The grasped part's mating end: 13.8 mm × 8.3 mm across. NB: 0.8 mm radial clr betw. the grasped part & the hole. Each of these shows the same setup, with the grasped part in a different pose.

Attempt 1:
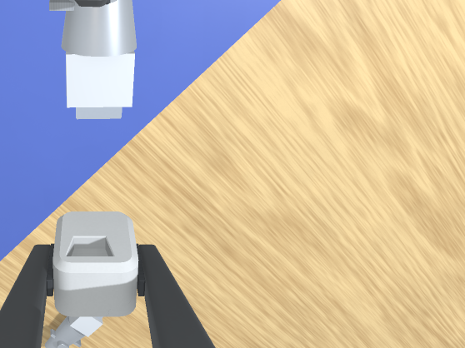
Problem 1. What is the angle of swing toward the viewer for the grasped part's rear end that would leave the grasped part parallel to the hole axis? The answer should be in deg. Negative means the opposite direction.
-4

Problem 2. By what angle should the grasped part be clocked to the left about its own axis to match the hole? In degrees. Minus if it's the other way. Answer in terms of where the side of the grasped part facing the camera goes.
2

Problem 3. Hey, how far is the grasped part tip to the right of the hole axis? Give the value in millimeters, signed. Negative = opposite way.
2.4
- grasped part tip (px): (97, 112)

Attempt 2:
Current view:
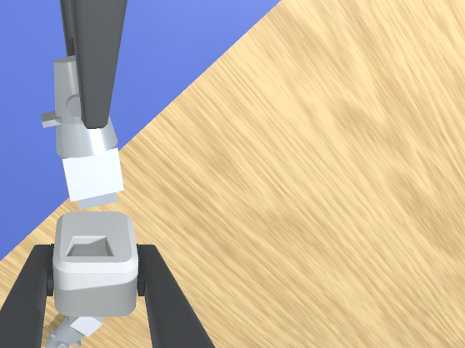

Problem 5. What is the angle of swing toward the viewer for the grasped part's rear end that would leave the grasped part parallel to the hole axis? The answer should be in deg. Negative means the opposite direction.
4

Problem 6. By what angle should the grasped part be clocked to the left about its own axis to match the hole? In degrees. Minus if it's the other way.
9

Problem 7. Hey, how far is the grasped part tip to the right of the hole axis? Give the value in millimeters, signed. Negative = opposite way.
2.3
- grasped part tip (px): (96, 200)

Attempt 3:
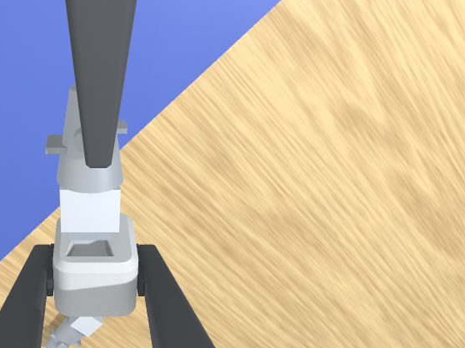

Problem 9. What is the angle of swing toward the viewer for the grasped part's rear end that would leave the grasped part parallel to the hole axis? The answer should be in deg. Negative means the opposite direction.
0

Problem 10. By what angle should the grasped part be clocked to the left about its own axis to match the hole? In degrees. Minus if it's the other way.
0

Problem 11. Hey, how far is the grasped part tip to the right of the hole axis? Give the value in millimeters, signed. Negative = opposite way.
0.0
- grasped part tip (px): (89, 232)

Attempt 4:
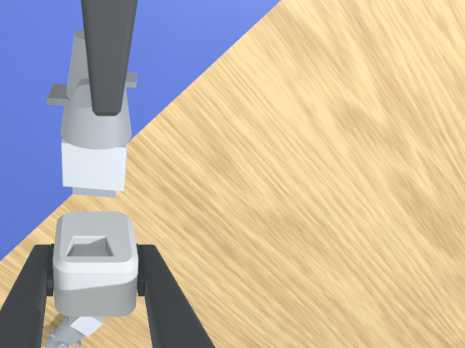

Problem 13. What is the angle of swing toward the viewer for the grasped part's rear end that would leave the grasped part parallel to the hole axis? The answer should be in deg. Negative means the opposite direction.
-7

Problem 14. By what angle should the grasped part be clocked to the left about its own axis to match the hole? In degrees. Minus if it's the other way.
-7

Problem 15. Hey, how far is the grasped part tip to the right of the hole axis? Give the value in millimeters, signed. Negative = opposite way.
1.8
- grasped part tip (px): (95, 188)

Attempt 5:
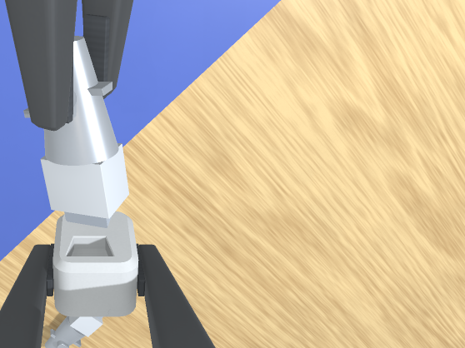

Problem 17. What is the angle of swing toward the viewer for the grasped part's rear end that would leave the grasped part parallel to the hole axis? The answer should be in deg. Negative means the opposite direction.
4

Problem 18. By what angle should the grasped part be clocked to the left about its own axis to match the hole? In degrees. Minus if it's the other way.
-28

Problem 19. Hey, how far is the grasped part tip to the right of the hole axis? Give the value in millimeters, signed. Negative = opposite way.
1.1
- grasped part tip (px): (93, 217)

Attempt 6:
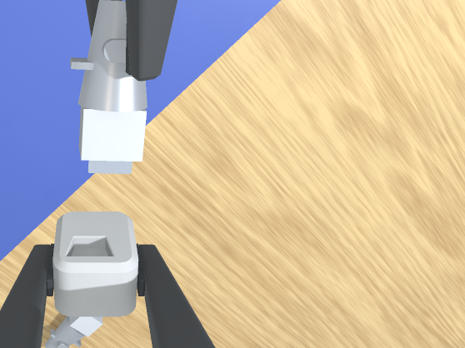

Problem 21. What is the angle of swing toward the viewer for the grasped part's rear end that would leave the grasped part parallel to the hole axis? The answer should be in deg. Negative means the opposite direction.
8

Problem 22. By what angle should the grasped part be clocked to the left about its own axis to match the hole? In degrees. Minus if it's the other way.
4

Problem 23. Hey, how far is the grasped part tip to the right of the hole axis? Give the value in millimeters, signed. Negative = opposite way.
5.9
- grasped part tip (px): (108, 168)

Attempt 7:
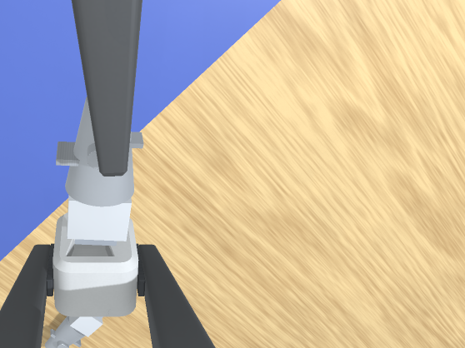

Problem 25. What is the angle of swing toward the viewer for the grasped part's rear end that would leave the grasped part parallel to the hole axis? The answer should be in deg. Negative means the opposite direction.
-8

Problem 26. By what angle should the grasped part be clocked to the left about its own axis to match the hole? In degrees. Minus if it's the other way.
0

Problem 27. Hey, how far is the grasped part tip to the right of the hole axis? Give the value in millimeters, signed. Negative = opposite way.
1.9
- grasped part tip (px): (95, 236)

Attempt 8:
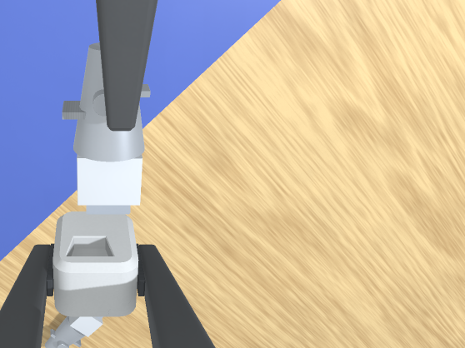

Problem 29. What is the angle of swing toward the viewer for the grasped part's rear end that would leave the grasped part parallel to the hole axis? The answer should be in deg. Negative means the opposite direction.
0

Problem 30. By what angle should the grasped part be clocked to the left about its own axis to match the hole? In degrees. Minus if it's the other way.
0

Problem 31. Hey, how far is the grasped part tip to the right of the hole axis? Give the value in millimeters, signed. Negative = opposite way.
5.9
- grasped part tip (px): (107, 207)
